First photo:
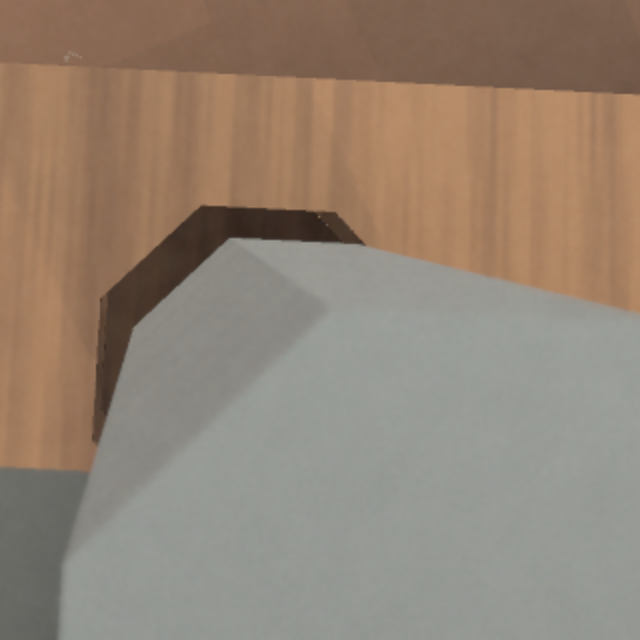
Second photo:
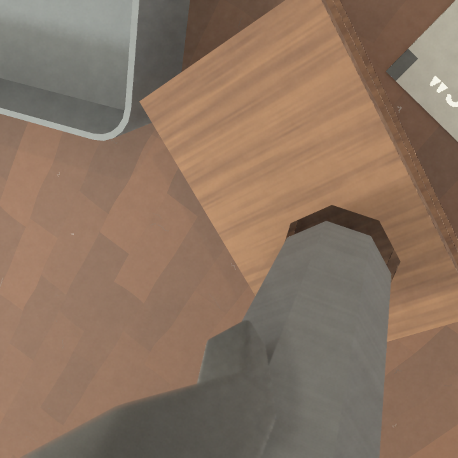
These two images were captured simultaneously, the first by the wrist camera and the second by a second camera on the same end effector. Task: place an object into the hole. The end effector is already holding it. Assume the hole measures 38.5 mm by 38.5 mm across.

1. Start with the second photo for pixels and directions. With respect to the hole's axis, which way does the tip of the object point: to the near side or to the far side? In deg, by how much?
0 degrees

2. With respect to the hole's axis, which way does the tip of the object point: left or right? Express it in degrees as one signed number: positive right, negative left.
0

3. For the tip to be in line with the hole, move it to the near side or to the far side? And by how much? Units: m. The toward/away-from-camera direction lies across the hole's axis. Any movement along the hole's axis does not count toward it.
Far side, 0.002 m

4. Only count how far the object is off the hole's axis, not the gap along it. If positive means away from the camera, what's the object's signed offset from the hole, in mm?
-2 mm

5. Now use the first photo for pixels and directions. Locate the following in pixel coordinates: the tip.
(288, 402)

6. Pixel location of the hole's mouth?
(262, 377)

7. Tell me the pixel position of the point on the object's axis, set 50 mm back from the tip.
(337, 489)

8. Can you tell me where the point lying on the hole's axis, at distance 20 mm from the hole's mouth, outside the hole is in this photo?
(274, 399)

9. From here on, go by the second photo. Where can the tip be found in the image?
(331, 273)

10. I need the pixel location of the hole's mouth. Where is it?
(336, 261)

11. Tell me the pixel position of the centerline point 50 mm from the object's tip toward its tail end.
(301, 373)

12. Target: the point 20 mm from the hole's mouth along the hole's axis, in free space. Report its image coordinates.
(328, 289)

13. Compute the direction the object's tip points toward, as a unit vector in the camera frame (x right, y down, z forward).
[0.32, -0.38, 0.87]

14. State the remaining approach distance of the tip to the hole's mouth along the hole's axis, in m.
0.014 m

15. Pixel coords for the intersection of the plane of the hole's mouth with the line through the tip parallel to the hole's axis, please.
(336, 255)

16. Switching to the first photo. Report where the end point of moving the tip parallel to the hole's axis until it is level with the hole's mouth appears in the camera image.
(278, 386)

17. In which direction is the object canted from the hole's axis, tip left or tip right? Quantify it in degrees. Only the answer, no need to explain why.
0 degrees
